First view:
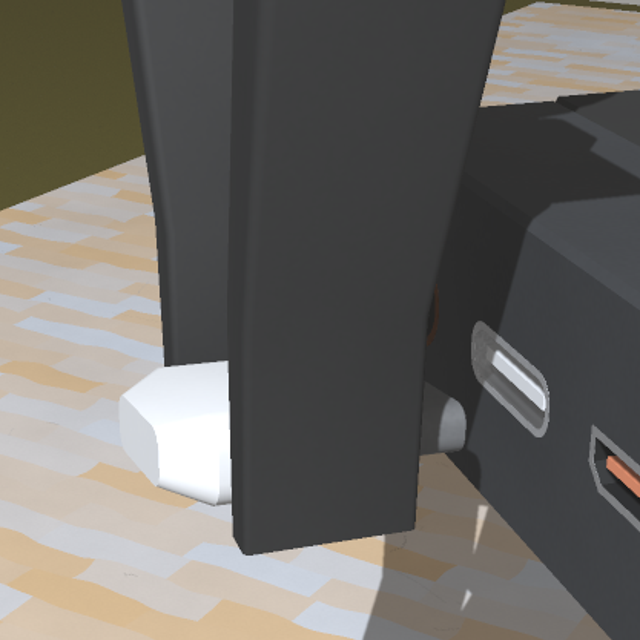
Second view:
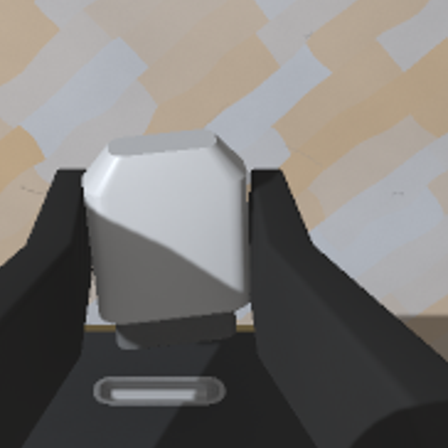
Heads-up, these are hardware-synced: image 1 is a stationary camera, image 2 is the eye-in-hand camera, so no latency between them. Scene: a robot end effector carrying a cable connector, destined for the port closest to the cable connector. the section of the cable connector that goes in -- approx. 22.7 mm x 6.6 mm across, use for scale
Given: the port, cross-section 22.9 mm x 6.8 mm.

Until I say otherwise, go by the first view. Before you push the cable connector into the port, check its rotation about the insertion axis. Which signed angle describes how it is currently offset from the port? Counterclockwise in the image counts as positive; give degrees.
+6°
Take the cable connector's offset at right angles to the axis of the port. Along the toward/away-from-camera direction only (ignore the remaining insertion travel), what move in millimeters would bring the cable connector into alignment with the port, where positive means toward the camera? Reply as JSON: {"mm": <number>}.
{"mm": 4.8}
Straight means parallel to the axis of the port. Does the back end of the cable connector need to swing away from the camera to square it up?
Yes
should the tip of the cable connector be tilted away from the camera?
no
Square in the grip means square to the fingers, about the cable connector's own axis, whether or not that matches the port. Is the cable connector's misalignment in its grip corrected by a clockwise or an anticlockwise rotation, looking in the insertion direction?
Clockwise
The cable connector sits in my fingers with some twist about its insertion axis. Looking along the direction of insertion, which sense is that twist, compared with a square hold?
Counterclockwise
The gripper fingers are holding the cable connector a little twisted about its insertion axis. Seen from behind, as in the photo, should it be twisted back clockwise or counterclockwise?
Clockwise
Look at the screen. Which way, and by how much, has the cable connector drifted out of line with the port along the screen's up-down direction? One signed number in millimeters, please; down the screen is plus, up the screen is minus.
+2.4 mm
